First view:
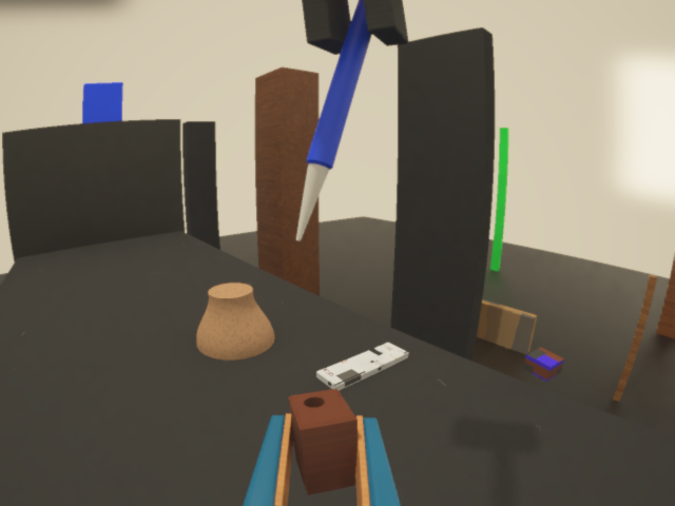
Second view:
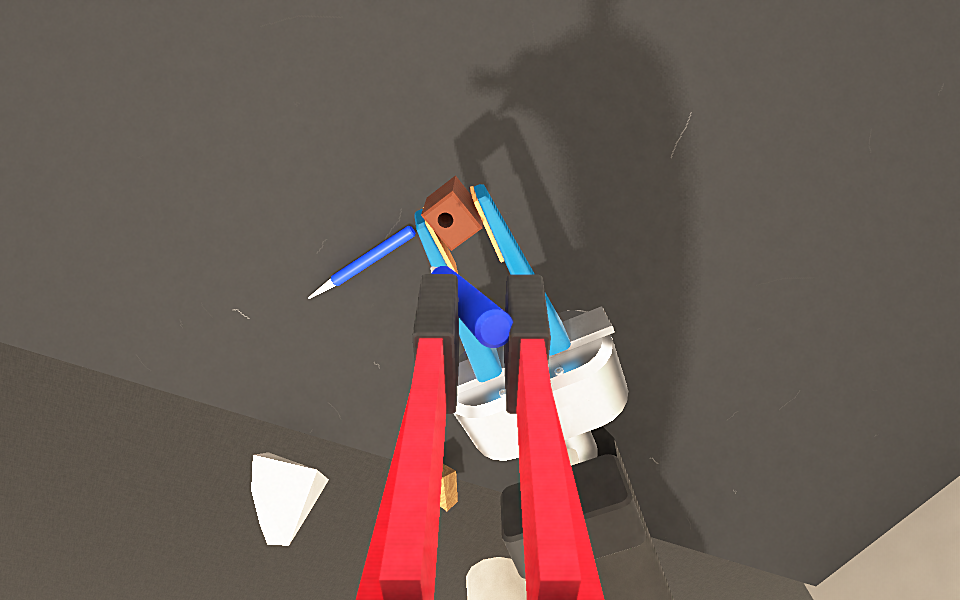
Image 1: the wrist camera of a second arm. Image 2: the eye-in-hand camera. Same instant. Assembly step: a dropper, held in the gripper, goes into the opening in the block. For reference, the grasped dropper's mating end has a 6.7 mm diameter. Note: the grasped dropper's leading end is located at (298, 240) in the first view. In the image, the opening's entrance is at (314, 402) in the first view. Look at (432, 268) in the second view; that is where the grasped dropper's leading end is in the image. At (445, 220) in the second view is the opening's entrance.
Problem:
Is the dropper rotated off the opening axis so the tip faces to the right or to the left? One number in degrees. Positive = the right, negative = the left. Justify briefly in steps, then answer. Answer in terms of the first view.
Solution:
Tip at (298, 240)
50 mm back along its center line: (341, 92)
If it were straight, that would be at (292, 79)
The difference has a component of 49.5 px to the right
At about 3.16 px/mm, that's 49.5 / 3.16 = 15.7 mm
Its back end leans asin(15.7 / 50) = 18° that way, so its tip points to the left
=> -18
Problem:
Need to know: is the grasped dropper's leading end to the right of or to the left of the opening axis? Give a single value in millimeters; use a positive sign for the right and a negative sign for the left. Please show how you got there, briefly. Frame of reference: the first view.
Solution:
Tip at (298, 240), opening at (314, 402)
Gap along the axis ≈ 55.0 mm
Pushed straight in, it lands at (309, 402)
Its miss has a component of 4.9 px to the left
Scale that way ≈ 2.94 px/mm
Offset = 4.9 / 2.94 = 1.7 mm
=> -1.7
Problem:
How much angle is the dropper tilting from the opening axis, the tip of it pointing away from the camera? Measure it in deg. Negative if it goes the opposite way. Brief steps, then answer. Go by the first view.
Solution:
If it were straight, the dropper would be seen about 85° from end-on
It's seen about 91° from end-on
Its back end leans 91 - 85 = 6° further from the camera, so its tip points nearer to the camera
=> -6
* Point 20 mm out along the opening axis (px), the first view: (310, 349)
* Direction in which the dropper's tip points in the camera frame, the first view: [-0.26, 0.97, -0.02]
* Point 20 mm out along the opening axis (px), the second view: (442, 234)
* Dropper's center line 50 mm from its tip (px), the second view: (457, 292)
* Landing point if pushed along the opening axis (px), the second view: (442, 221)
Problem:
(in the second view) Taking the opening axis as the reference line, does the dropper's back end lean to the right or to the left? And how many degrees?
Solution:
Right, 10 degrees
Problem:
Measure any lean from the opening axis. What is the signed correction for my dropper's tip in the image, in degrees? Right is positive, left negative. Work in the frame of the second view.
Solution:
10°
